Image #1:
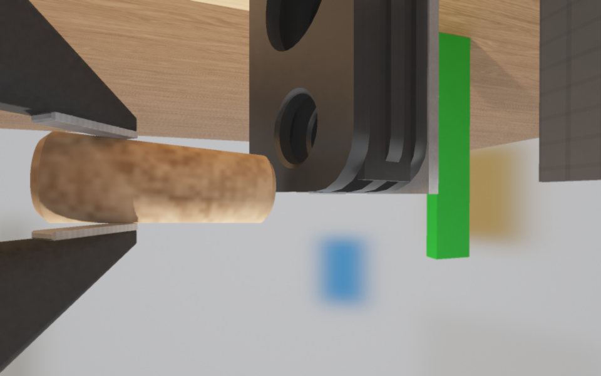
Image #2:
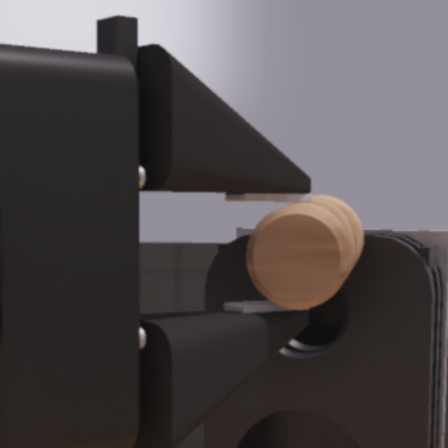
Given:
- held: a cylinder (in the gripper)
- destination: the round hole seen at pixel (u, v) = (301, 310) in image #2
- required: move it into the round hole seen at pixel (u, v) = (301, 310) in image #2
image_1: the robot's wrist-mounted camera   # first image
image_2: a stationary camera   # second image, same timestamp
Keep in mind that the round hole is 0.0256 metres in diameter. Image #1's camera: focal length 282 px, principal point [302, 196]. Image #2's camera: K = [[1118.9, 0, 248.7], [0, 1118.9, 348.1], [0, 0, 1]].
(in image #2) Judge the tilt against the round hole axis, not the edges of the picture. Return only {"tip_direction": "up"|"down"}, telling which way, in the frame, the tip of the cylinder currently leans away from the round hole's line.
{"tip_direction": "up"}
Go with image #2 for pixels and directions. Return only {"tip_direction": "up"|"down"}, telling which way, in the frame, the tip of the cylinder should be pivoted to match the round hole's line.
{"tip_direction": "down"}
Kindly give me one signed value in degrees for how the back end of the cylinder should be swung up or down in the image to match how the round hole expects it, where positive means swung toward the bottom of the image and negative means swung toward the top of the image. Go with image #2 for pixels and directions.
-3°
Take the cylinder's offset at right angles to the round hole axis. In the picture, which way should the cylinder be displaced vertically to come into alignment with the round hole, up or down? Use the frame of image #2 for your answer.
Down
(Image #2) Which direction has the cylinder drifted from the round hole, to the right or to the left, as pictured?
It has drifted to the right.
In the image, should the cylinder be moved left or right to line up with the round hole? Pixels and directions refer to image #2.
Left
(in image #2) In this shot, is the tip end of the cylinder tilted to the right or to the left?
It's tilted to the left.
